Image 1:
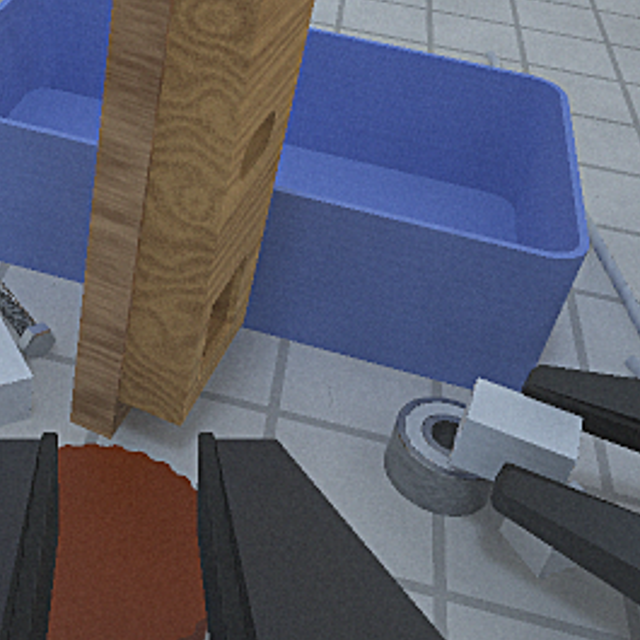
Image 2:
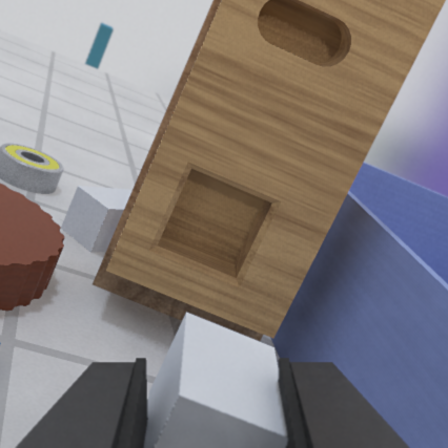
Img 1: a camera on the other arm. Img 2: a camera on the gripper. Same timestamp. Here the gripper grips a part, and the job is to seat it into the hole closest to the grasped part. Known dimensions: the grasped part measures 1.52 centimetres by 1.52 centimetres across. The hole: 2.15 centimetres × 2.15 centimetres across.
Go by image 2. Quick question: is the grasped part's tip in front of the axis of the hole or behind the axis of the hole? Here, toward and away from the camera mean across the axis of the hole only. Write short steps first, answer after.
Image 2: tip at (211, 369), hole at (214, 226)
Image 1: tip at (463, 420), hole at (222, 316)
Let g be the gap along the axis, d the offset away from image 2's camera, and s the offset to the right in image 2
s ≈ -0.7 mm
In image 2 it looks 23.0 mm out along the axis: 0.3 g + 0.95 d + 0.01 s = 23.0
In image 1 it looks 61.5 mm out along the axis: 0.98 g + 0.16 d + 0.08 s = 61.5
Solving: g = 62.1 mm, d = 4.6 mm
Answer: Behind
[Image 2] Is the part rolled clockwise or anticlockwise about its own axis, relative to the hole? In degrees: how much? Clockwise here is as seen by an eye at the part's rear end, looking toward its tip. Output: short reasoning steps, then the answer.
Across its tip, its midline runs from (167, 352) to (254, 386)
Matched to the hole, that would run from (167, 352) to (254, 386)
So it's rolled about 0°
Answer: 0°
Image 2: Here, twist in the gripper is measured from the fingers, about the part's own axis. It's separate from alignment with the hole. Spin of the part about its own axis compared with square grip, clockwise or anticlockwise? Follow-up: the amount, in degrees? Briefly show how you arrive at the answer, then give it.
Across its tip, its midline runs from (167, 352) to (254, 386)
Square in the fingers, that would run from (163, 369) to (258, 369)
So it's rolled about 24° clockwise
Answer: 24° clockwise
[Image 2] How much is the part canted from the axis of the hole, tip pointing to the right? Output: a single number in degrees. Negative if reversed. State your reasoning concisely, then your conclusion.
Tip at (211, 369)
20 mm back along its center line: (210, 444)
If it were straight, that would be at (211, 444)
The difference has a component of 0.0 px to the left
At about 7.54 px/mm, that's 0.0 / 7.54 = 0.0 mm
Its rear end leans asin(0.0 / 20) = 0° that way
Answer: 0
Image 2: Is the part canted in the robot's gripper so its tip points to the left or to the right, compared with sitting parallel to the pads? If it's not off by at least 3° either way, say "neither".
neither
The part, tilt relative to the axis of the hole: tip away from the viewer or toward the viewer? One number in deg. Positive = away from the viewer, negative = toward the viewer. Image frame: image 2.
0
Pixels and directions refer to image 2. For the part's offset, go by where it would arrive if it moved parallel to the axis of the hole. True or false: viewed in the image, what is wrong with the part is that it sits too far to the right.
False
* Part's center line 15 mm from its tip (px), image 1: (527, 444)
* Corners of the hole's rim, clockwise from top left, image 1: (244, 260), (230, 323), (200, 373), (213, 307)
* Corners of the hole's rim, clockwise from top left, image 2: (191, 169), (272, 204), (236, 280), (156, 247)
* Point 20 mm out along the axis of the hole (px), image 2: (214, 254)
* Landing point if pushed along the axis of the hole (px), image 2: (211, 244)
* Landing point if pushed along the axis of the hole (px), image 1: (221, 326)
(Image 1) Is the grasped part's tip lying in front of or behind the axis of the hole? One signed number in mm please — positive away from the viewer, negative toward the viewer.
3.8
